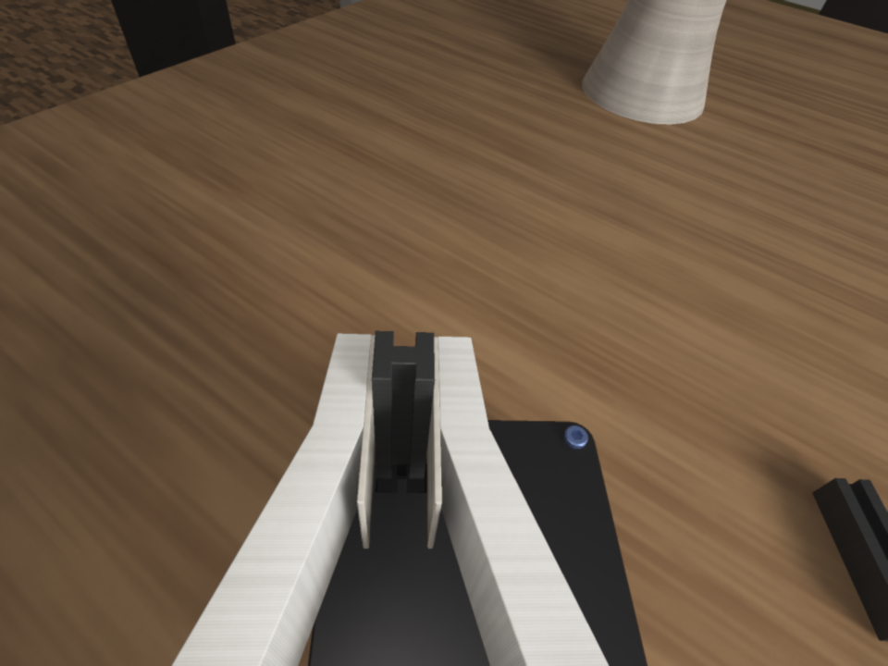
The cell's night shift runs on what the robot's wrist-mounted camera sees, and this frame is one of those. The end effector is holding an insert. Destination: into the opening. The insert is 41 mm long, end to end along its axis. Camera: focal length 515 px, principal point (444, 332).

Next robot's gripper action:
It's lined up and straight, so guide it straight in.
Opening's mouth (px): (401, 467)
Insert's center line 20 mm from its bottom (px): (402, 414)
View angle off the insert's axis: 26°
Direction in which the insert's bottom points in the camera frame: [-0.08, 0.64, 0.76]
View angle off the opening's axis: 25°
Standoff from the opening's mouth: 5.6 mm
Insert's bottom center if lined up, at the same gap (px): (402, 456)
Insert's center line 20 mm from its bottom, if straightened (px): (402, 414)
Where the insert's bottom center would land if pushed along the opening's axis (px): (400, 467)
